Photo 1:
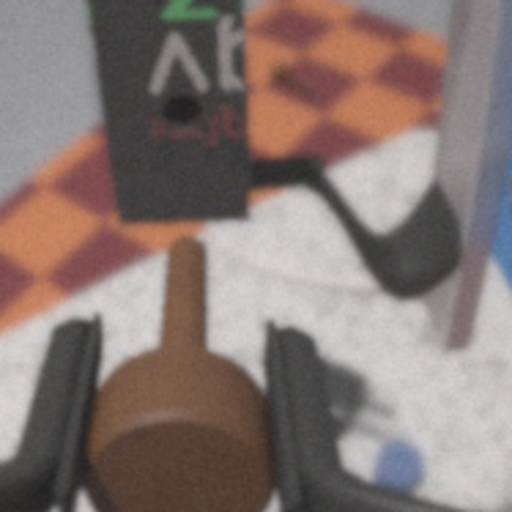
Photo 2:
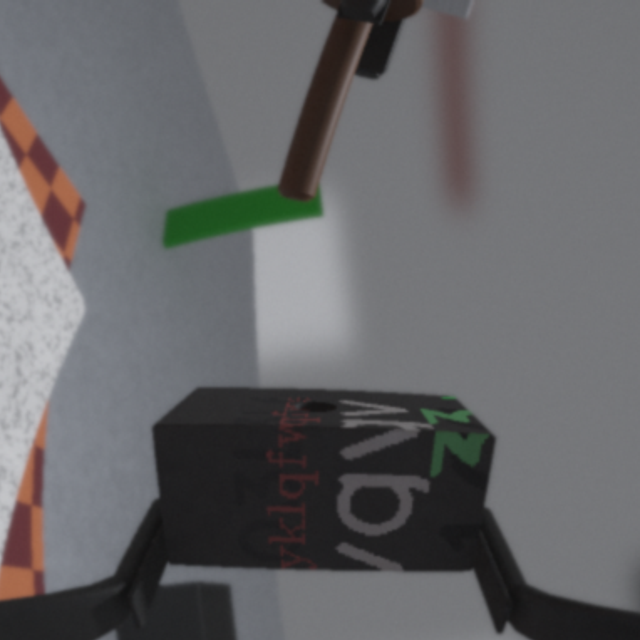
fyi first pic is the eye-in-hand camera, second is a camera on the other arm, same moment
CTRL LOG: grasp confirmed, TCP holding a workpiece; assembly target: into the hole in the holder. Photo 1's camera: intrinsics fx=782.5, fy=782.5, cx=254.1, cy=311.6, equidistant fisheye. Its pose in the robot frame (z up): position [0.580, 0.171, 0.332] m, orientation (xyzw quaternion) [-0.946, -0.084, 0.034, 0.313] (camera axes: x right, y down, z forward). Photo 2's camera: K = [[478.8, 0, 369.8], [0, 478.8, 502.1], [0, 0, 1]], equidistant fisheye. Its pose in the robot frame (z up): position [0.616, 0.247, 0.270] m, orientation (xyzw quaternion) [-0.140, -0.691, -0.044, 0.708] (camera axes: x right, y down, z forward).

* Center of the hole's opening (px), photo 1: (181, 112)
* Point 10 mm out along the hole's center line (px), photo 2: (319, 328)
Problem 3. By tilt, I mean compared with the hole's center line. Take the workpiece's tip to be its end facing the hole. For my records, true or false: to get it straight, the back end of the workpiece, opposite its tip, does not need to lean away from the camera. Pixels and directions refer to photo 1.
False
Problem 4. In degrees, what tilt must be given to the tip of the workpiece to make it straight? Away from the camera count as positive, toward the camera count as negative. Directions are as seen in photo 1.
-12°
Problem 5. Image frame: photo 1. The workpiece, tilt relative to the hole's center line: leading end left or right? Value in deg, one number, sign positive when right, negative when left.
-1
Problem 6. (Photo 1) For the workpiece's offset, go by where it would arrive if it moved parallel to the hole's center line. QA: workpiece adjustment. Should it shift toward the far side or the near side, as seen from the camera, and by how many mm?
Near side, 3.2 mm
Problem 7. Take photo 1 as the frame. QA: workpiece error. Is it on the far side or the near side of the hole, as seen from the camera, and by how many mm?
Far side, 3.2 mm
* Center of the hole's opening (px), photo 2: (316, 406)
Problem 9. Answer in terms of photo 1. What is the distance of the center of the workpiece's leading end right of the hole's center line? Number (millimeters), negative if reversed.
2.7
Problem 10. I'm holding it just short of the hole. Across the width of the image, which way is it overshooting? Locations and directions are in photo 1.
To the right.
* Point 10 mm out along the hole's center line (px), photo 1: (176, 150)
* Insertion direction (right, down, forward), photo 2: [-0.07, 0.90, 0.43]
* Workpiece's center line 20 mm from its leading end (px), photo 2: (342, 50)
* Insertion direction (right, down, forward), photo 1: [-0.01, -0.68, 0.74]
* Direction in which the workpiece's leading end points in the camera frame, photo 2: [-0.27, 0.85, 0.45]
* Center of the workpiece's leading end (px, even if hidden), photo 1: (187, 250)
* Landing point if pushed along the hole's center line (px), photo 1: (198, 135)
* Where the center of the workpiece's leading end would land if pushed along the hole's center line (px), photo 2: (286, 410)
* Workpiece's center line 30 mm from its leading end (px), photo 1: (180, 423)
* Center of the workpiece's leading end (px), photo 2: (294, 198)
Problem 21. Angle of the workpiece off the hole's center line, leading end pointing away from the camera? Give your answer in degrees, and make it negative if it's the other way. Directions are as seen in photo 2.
4
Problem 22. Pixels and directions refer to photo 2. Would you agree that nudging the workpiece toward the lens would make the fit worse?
Yes
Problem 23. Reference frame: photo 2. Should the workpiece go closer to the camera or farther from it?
Farther
